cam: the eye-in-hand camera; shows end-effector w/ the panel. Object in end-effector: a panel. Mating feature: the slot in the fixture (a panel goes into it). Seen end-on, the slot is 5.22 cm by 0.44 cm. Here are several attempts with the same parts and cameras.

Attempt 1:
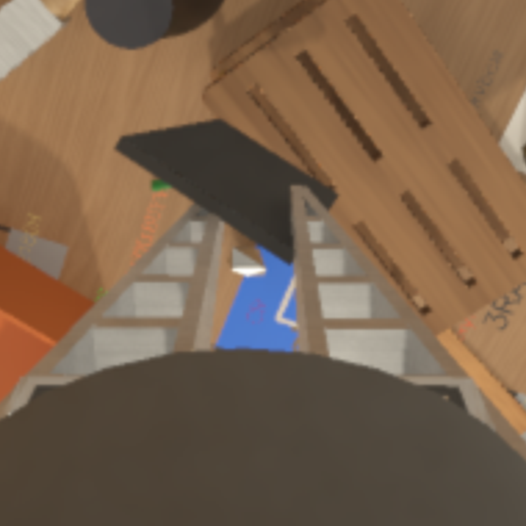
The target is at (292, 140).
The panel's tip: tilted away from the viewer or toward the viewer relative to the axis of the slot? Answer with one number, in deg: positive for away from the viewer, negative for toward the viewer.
15
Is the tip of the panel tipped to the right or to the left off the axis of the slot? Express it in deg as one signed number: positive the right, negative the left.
11
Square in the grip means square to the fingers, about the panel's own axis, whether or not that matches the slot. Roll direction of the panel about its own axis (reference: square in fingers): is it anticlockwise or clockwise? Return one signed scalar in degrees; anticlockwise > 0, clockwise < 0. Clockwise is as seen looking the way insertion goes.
-31
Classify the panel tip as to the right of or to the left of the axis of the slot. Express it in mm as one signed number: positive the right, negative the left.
-6.0

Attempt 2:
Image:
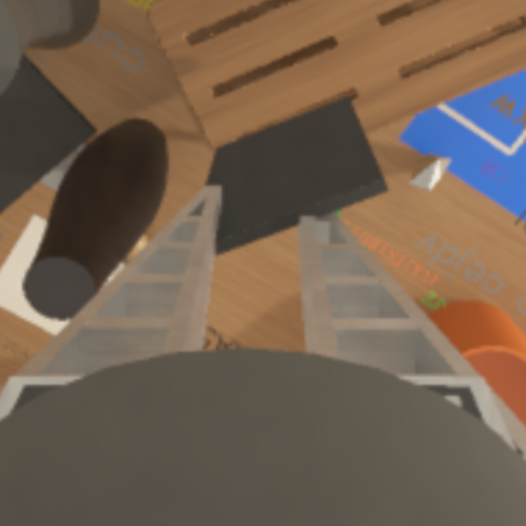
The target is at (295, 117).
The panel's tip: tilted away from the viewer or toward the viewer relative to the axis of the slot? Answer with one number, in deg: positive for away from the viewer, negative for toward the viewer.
2
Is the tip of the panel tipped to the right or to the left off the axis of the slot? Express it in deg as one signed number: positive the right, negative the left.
1
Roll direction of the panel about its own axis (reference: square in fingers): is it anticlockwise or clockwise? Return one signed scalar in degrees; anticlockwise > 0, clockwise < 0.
23
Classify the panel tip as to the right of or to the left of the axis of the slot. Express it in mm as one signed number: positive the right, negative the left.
-4.8

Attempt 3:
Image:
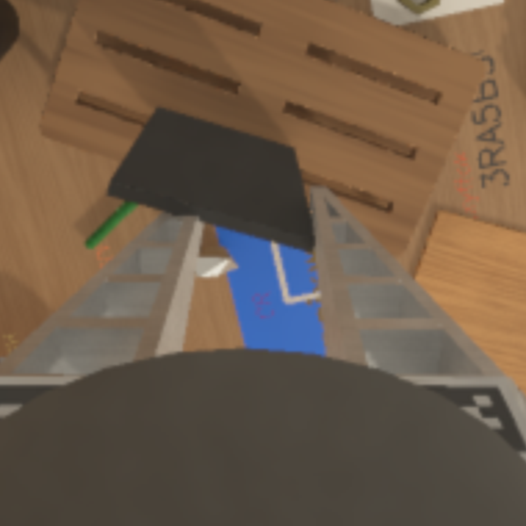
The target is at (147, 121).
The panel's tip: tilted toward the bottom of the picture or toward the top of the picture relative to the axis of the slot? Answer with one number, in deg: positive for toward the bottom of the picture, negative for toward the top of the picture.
0
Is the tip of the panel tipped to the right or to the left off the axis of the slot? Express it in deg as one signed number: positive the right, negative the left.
0
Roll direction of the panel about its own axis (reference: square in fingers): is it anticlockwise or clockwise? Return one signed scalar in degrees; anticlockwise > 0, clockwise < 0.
-17
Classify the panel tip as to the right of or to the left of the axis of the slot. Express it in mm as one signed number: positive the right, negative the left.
27.8

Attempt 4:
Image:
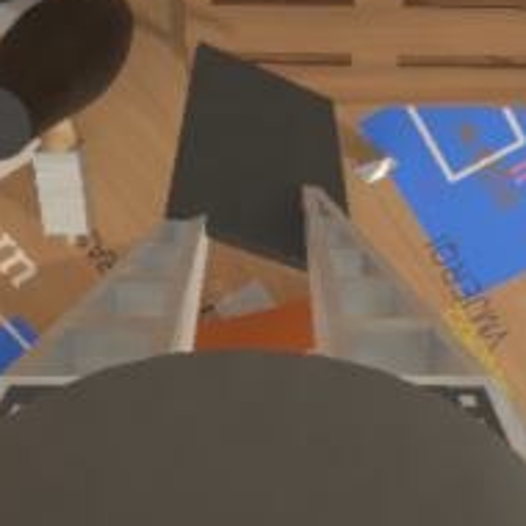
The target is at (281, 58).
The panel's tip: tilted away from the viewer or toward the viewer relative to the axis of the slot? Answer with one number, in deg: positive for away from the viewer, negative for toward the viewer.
-13
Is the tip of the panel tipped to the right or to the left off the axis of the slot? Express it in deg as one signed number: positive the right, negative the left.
0
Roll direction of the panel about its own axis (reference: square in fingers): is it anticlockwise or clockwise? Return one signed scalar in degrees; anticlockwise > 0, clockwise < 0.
-26
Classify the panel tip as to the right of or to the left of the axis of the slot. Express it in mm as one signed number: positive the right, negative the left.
-5.5

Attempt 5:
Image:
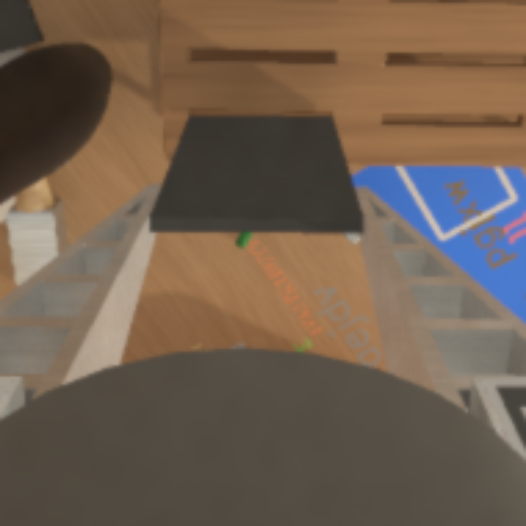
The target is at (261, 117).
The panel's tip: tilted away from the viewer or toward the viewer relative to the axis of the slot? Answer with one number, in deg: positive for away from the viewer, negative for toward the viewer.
0
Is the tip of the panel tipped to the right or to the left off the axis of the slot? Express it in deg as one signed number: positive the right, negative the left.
0
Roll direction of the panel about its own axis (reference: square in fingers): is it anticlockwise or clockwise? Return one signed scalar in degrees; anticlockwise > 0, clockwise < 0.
0
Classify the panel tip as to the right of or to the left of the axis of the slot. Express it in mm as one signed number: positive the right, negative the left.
0.0

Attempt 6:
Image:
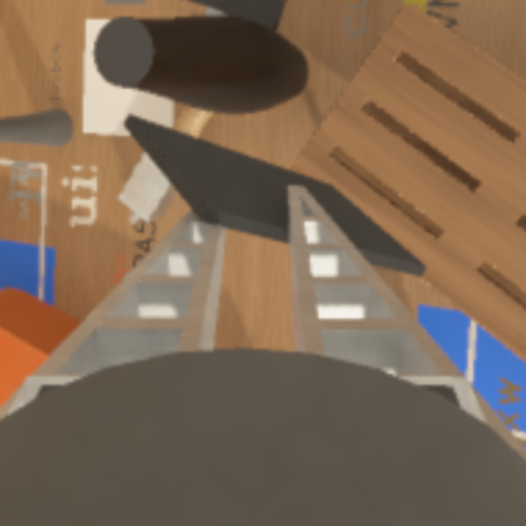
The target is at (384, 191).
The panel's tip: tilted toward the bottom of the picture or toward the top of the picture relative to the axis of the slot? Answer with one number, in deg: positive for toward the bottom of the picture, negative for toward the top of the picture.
18
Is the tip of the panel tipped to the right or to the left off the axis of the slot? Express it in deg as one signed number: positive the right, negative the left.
24
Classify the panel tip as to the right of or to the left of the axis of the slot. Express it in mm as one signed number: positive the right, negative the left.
4.1
